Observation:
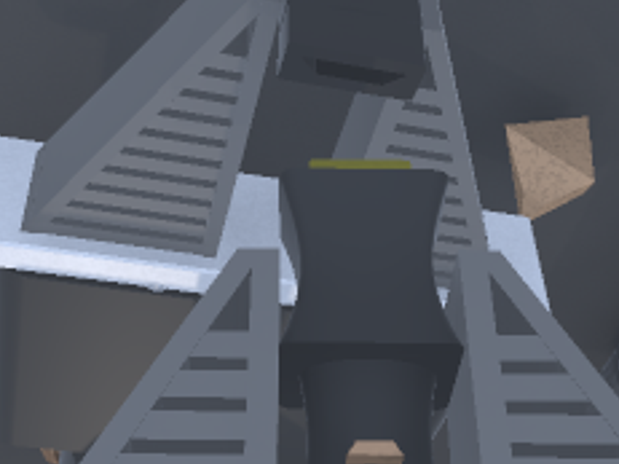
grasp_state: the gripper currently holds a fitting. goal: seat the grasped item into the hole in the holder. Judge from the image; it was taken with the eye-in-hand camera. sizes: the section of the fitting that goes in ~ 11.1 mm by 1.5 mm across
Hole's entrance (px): (351, 72)
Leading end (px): (359, 163)
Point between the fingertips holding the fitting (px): (364, 289)
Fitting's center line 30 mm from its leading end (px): (368, 411)
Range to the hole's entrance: 13.0 cm
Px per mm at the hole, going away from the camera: 6.0
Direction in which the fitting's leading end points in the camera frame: [0.00, -0.81, 0.58]
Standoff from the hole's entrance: 16 mm
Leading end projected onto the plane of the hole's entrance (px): (355, 61)
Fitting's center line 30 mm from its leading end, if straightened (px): (369, 409)
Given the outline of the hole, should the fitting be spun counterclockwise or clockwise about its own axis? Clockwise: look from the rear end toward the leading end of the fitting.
Clockwise
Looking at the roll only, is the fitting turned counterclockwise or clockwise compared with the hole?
Counterclockwise
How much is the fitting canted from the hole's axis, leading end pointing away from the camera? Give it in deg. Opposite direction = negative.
-1
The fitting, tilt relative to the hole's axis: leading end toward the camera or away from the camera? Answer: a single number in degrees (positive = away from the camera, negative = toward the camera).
-1
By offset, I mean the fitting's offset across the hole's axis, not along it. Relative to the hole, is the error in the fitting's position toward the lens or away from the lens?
Toward the lens
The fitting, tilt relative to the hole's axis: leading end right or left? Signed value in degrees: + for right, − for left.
0
